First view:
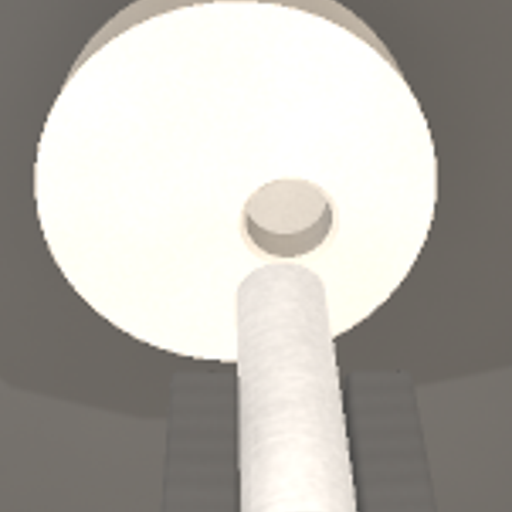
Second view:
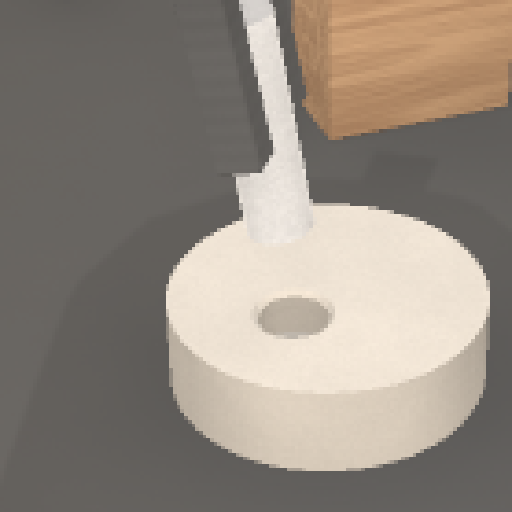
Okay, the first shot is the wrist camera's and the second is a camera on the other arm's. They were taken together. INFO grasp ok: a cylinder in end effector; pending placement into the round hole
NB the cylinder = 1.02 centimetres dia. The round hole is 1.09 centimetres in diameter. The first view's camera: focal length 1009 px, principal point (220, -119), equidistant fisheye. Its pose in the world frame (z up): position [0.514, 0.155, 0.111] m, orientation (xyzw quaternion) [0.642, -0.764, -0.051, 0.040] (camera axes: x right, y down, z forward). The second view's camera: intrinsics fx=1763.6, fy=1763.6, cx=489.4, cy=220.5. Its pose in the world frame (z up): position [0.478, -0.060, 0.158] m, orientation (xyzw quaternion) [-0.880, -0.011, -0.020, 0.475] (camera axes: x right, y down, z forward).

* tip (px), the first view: (280, 297)
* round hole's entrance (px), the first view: (289, 223)
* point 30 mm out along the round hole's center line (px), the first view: (307, 356)
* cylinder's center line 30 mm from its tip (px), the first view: (297, 501)
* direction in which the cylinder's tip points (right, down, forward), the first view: [0.00, -0.28, 0.96]
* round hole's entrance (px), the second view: (293, 313)
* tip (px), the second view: (280, 226)
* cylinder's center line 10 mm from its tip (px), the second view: (268, 168)
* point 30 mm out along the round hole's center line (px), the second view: (290, 144)
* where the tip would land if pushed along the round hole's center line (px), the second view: (282, 304)
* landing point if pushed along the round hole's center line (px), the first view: (275, 238)

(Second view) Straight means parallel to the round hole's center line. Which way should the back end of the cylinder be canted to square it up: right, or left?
It should be canted right.

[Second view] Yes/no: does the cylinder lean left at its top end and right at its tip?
yes

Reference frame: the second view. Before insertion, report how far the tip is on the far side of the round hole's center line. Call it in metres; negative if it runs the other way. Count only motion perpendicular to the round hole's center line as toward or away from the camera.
+0.002
